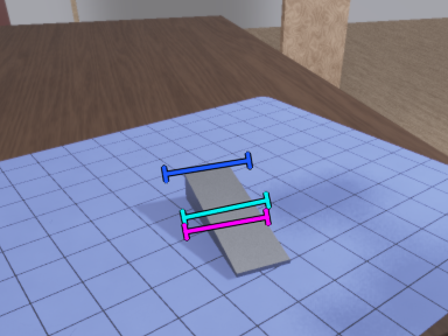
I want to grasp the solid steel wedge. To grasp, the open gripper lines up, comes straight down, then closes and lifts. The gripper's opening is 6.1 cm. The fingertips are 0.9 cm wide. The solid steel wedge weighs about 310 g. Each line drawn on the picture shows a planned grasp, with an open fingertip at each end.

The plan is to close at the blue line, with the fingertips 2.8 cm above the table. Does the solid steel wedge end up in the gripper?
No.
